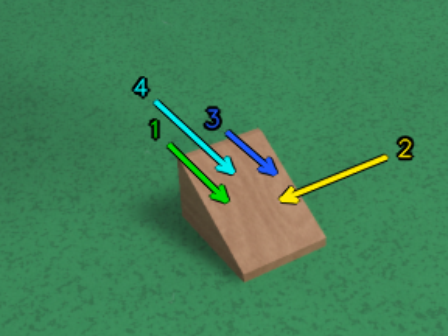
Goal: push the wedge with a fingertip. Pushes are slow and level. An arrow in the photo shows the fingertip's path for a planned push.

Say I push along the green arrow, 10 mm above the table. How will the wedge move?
It slides, and turns counterclockwise by about 40° (seen from above).
